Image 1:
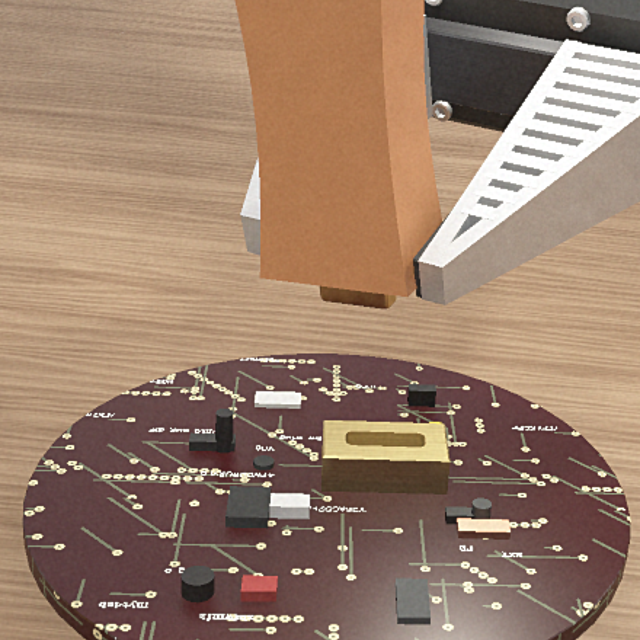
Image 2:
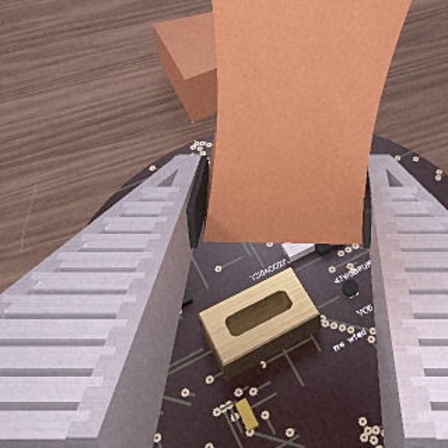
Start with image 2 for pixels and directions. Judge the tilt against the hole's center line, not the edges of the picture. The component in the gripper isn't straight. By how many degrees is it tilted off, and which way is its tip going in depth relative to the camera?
3°, tip toward the camera

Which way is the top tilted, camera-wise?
Away from the camera.

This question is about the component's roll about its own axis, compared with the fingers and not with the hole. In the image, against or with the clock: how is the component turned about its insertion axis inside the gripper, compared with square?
against the clock

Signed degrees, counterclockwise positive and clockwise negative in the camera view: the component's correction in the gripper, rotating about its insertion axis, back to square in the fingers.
-3°

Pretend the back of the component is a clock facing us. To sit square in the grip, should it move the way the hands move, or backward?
It should move the way the hands move, 3°.

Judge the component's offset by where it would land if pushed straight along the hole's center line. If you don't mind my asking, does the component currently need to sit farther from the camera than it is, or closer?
closer

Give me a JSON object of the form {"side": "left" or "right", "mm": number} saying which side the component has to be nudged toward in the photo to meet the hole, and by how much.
{"side": "left", "mm": 6.4}

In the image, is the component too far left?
No

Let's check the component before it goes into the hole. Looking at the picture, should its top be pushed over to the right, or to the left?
Left

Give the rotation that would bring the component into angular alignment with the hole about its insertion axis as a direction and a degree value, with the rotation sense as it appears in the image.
anticlockwise 27 deg
